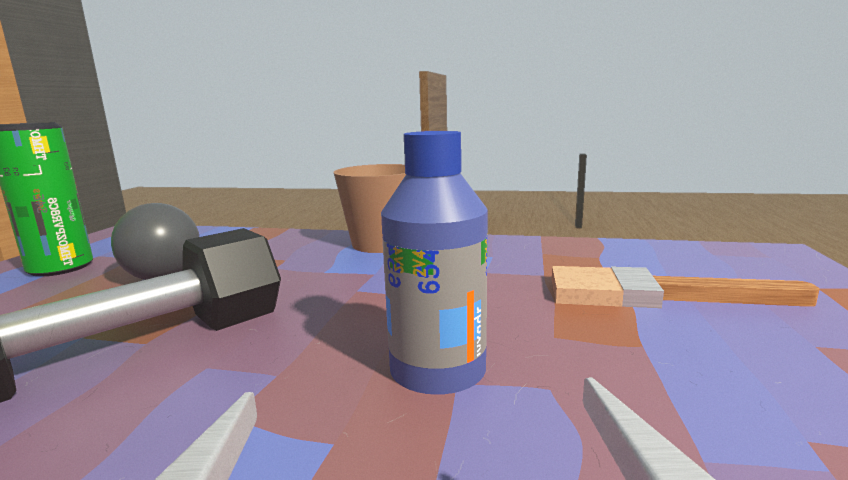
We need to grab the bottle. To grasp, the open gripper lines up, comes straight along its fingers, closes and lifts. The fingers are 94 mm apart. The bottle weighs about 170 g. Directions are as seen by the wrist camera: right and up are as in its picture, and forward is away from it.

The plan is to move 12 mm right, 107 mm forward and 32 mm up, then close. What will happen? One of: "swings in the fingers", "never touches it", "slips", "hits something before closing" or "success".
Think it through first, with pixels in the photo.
Open fingertips: (353, 268) and (537, 261)
Their height above the table: 62 mm
Way in: clear.
The fingers overlap it by 20 mm from their tips.
Width at the pads: 50 mm
Once gripped, the pads press on it about 20° from head-on.
Weight: about 170 g
Center of mass: (435, 276)
The pads can hold that.
Answer: success

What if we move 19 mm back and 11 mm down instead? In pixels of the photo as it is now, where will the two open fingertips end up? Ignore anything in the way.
(228, 476) and (609, 459)

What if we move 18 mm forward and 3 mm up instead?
(275, 376) and (565, 364)

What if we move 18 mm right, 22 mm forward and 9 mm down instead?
(334, 408) and (615, 396)
